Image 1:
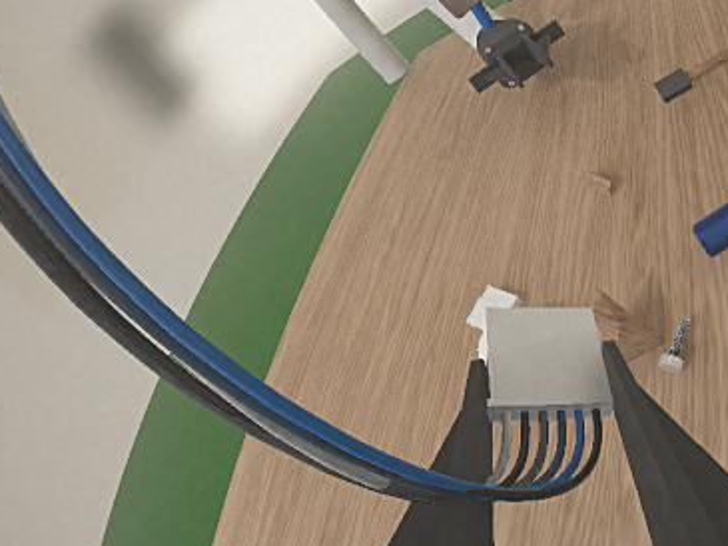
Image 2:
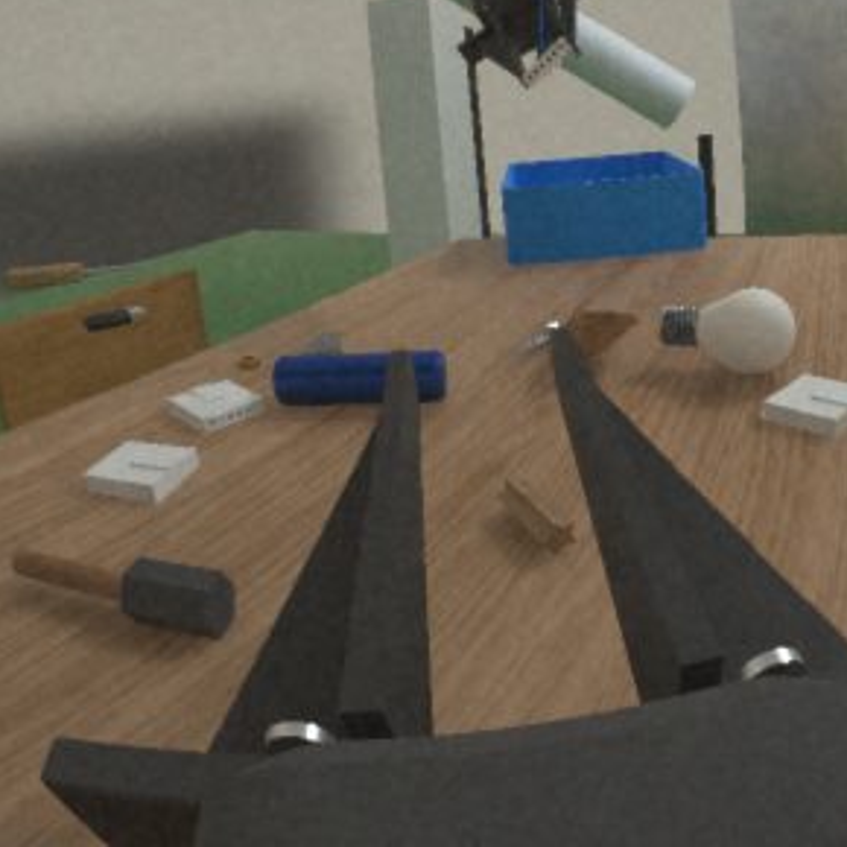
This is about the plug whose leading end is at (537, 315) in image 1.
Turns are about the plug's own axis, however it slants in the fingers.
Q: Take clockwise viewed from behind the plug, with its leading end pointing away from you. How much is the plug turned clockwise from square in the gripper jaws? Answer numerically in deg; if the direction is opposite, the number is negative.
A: +13
